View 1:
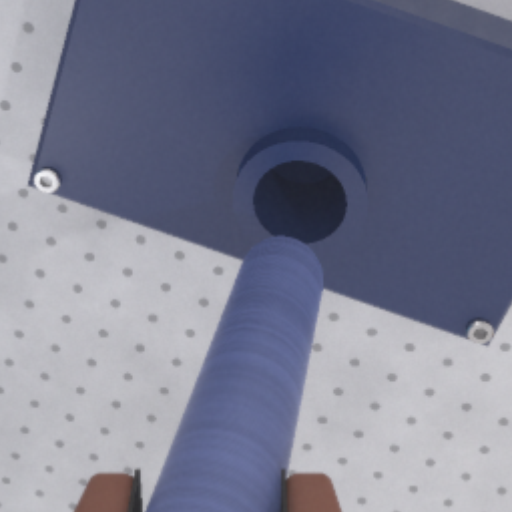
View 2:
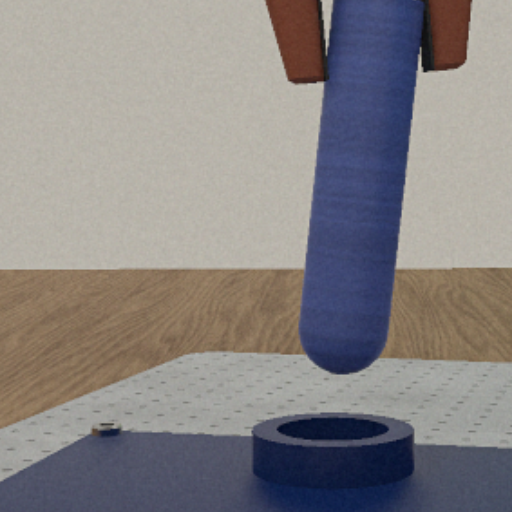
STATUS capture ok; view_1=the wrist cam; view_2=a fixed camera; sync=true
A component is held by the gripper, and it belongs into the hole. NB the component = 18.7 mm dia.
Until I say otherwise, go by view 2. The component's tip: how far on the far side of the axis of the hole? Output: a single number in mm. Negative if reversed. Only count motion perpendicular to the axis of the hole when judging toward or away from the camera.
8.5
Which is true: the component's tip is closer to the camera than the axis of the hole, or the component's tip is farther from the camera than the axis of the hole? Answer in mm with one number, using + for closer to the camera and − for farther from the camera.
-8.5
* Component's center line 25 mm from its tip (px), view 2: [351, 253]
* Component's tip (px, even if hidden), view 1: [287, 256]
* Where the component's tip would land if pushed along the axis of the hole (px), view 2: [338, 420]
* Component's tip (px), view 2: [338, 373]
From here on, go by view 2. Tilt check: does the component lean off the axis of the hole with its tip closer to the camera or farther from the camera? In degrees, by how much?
1° closer
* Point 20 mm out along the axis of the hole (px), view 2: [332, 330]
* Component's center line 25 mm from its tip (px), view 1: [267, 328]
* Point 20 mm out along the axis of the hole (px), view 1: [296, 250]
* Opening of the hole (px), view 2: [332, 428]
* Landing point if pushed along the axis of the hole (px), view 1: [290, 232]
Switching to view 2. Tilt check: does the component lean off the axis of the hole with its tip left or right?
Left
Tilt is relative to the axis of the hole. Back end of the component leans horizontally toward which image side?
Right
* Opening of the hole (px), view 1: [299, 203]
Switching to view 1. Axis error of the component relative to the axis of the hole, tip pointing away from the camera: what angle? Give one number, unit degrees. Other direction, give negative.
-1
